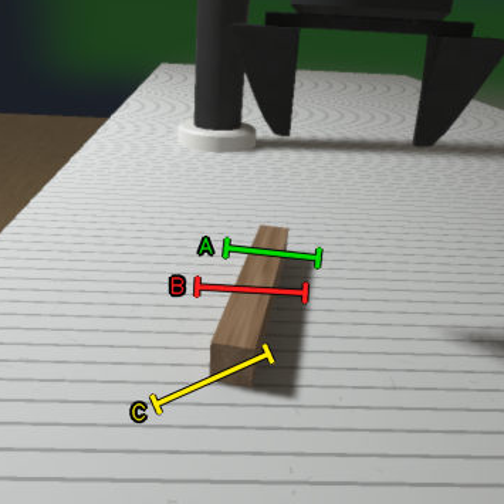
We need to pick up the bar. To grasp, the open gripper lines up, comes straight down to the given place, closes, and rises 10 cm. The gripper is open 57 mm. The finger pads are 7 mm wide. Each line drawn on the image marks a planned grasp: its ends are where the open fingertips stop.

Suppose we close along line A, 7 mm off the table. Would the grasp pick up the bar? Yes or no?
Yes
